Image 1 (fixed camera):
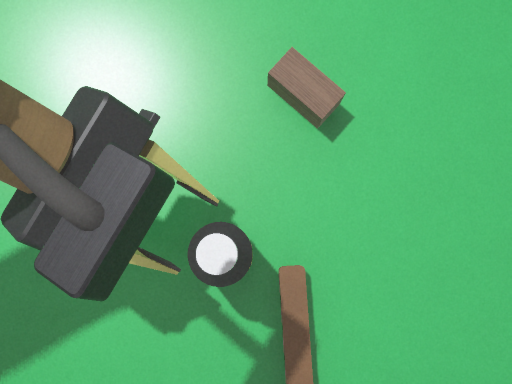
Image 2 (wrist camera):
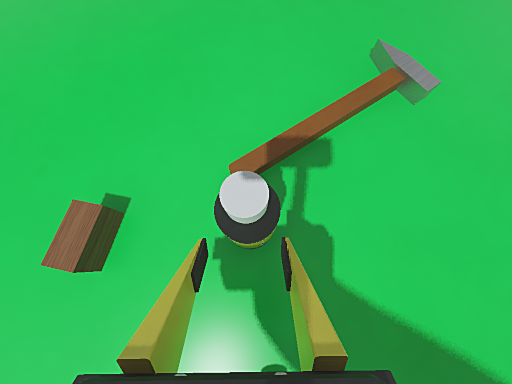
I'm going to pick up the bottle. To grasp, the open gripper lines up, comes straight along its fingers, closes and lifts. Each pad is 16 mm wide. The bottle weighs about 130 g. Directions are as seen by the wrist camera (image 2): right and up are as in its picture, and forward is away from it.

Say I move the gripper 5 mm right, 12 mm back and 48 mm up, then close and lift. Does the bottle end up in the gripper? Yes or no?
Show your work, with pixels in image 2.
Open fingertips: (211, 179) and (290, 178)
Their height above the table: 97 mm
Way in: clear.
The fingers overlap it by 36 mm from their tips.
Width at the pads: 29 mm
Once gripped, the pads press on it head-on.
Weight: about 130 g
Center of mass: (249, 217)
The pads can hold that.
Answer: Yes
